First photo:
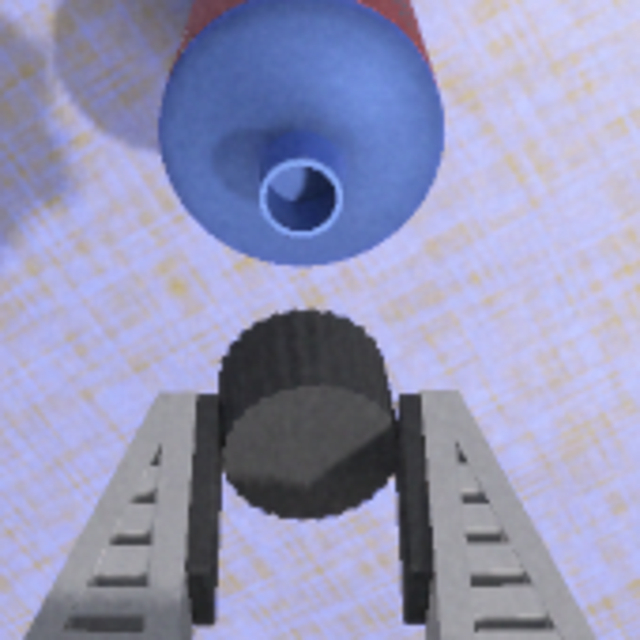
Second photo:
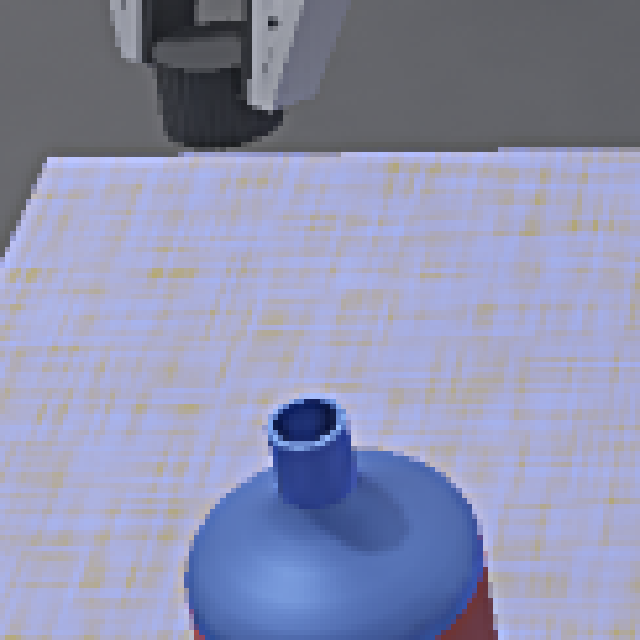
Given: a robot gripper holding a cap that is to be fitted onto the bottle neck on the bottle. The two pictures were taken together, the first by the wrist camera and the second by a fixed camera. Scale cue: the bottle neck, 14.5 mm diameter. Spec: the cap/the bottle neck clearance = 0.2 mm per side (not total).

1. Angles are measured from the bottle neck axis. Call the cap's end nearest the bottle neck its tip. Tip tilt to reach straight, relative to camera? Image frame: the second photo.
9.0° away from the camera.

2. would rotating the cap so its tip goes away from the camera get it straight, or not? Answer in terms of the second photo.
yes

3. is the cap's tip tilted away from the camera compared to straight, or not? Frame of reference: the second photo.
no

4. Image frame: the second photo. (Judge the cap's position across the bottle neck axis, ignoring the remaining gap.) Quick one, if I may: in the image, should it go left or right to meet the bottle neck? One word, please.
right

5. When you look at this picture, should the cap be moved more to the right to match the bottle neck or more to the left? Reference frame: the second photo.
right

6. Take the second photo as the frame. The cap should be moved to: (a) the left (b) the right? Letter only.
b

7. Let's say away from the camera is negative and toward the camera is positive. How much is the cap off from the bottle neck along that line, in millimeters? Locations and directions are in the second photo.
+2.8 mm
